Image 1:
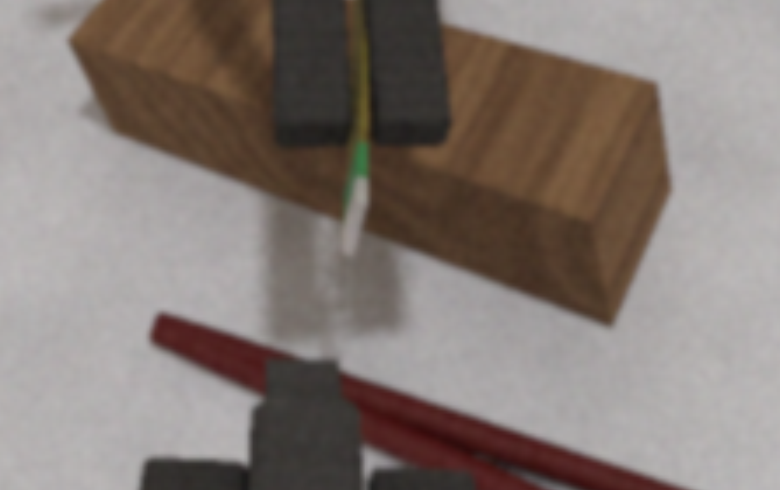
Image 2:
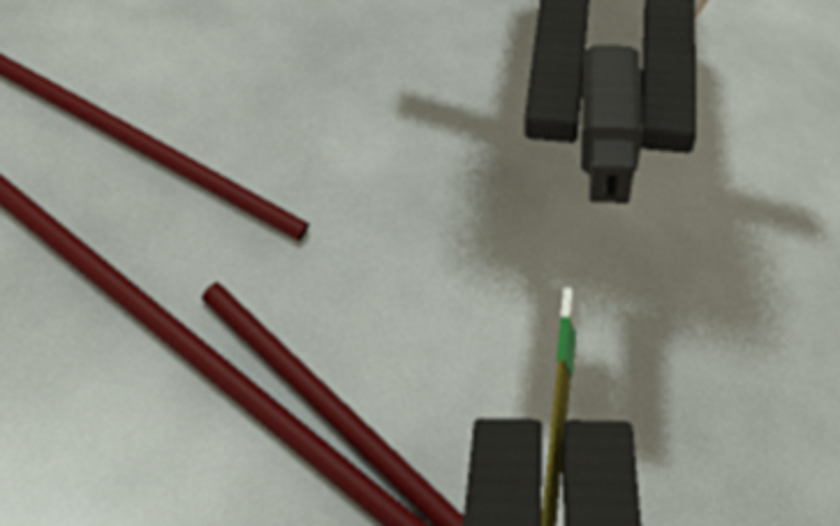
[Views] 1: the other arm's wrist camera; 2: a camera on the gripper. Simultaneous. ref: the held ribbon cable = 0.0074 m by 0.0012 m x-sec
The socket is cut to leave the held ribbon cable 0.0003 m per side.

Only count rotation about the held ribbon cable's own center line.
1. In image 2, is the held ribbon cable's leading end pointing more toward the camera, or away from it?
away
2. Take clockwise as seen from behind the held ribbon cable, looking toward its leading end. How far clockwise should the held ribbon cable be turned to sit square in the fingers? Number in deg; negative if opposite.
10
